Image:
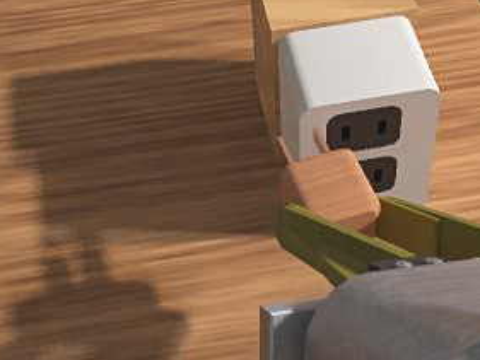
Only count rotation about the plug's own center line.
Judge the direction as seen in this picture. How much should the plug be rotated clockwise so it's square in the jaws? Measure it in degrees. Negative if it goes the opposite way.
18
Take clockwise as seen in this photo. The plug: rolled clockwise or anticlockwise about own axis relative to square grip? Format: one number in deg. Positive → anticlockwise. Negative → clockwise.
18
